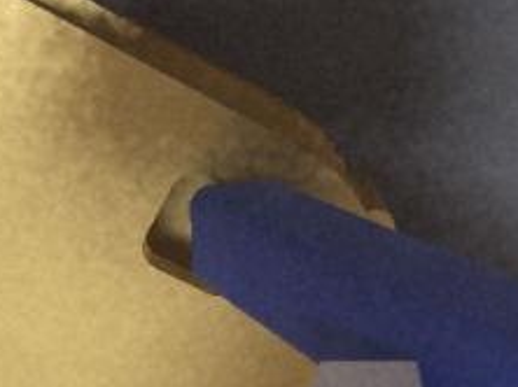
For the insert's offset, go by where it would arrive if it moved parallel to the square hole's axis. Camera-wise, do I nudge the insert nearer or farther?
farther
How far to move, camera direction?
2.2 mm away from the camera.
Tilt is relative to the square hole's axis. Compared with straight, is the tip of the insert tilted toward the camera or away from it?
The tip is tilted 4° away from the camera.
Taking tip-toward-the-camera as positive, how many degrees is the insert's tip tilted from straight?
-4 degrees
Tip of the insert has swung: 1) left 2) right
1
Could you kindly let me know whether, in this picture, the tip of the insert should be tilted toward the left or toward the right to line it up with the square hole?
The tip should be tilted toward the right.
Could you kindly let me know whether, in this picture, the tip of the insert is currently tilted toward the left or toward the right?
The tip is tilted toward the left.
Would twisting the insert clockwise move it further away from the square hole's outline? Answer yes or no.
No
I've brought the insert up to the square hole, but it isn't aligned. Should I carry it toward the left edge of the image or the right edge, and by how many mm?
The left edge, 3.5 mm
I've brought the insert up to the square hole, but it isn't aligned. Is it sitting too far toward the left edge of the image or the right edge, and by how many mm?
The right edge, 3.5 mm
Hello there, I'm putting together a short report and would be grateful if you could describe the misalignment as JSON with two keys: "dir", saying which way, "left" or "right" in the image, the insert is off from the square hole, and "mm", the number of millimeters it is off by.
{"dir": "right", "mm": 3.5}
